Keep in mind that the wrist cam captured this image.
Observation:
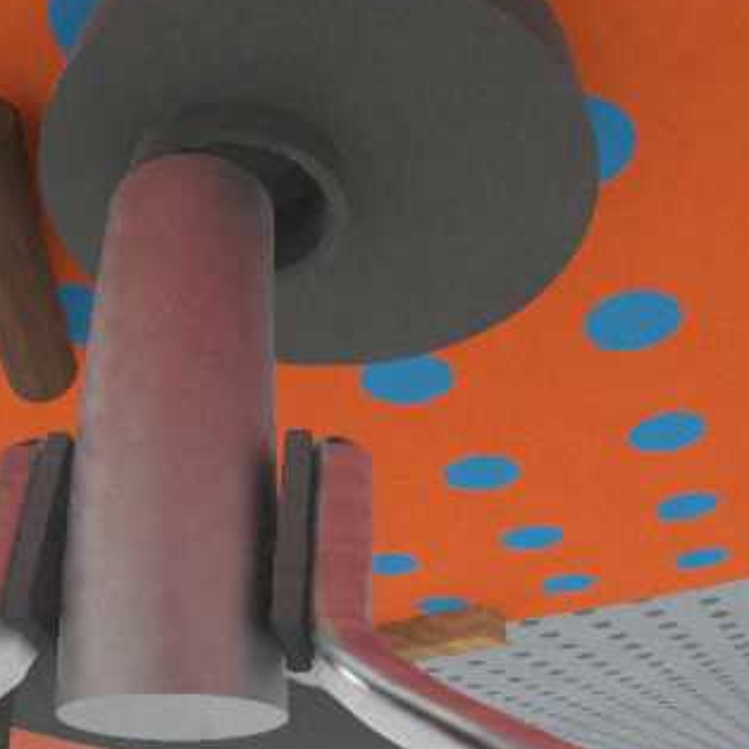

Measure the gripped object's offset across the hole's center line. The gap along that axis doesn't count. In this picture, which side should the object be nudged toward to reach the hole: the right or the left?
It should be nudged toward the right.
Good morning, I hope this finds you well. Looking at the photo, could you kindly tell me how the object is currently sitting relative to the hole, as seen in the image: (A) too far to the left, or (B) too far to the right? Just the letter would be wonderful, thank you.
A
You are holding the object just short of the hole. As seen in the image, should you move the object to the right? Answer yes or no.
Yes
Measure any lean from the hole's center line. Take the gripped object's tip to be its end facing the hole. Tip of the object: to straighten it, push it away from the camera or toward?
Toward
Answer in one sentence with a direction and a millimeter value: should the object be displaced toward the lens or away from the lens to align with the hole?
It should be displaced 6.2 mm away from the lens.
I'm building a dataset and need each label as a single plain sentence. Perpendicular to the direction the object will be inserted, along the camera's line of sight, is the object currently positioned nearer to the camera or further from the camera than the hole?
It is positioned nearer to the camera.
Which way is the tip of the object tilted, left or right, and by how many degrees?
Left, 4 degrees
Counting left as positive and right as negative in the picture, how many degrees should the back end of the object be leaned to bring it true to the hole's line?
4°
